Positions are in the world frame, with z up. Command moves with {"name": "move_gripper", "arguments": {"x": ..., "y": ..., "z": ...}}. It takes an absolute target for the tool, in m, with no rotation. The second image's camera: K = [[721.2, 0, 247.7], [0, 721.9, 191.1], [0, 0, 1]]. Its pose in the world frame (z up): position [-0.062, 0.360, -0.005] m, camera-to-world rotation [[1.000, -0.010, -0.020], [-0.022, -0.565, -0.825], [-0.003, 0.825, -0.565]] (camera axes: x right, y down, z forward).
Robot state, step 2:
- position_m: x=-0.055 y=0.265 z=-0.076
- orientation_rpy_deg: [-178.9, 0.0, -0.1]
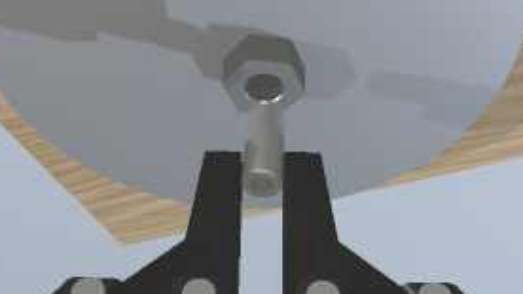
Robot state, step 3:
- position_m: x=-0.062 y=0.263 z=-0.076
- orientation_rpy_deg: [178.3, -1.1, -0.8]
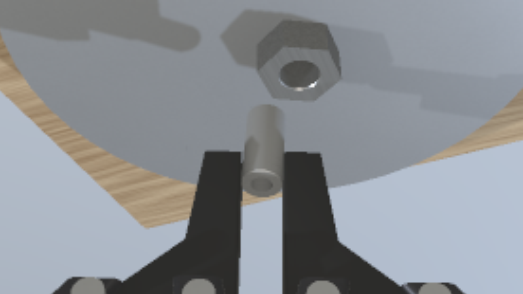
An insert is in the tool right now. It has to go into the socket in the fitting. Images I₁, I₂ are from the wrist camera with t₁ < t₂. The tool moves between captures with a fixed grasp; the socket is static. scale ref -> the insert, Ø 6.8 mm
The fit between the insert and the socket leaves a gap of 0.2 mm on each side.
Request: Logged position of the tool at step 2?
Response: x=-0.055 y=0.265 z=-0.076
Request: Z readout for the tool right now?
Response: -0.076
